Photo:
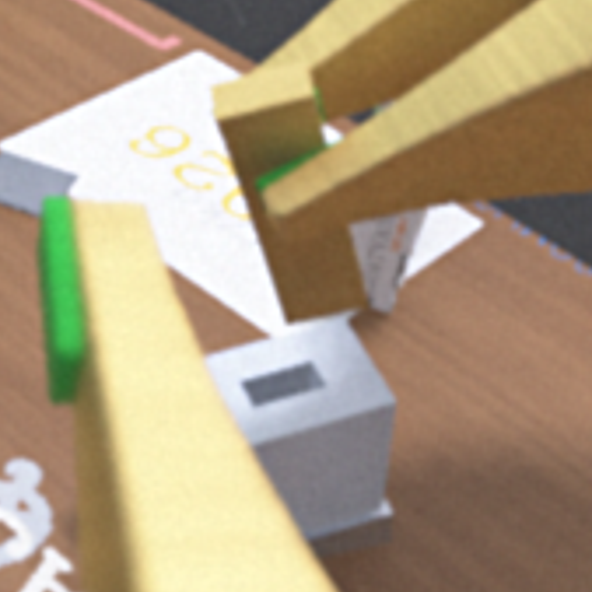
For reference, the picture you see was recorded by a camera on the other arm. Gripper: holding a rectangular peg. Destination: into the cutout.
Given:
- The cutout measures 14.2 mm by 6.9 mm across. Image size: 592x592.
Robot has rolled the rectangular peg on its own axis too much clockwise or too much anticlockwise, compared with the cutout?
clockwise
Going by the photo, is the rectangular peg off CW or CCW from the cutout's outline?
It's off 16° CW.
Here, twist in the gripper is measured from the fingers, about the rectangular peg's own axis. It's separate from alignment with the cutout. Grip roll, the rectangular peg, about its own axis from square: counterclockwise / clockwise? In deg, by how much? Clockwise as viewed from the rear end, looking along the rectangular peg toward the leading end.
Clockwise, 16°
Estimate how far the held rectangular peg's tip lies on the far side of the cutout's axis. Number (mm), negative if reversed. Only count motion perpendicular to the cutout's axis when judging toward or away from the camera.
-7.2
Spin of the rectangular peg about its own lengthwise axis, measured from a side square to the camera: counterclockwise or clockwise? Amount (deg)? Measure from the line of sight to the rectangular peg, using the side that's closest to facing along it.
Clockwise, 4°
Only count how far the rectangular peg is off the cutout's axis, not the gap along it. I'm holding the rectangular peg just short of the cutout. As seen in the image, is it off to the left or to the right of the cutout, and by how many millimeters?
To the right, 6.1 mm
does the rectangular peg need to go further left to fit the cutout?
yes
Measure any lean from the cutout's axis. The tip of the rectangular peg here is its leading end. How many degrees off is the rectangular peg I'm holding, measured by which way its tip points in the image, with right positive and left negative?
12°
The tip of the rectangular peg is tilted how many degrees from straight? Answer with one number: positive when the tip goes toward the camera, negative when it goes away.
-13°
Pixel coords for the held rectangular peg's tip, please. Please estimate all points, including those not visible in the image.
[324, 300]
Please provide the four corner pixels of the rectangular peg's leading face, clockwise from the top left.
[279, 293], [362, 274], [369, 307], [285, 326]
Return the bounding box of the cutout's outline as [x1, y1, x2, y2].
[238, 360, 327, 408]
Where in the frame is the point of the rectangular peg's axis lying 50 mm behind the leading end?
[262, 95]
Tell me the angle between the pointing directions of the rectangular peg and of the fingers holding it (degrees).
90°
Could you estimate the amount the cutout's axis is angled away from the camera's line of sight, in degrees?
44°
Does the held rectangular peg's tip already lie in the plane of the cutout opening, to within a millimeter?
No
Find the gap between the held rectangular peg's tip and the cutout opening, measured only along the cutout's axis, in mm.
27.3 mm
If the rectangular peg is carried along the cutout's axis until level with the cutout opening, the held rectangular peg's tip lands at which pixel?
[315, 416]
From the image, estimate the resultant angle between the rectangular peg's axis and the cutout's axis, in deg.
17°
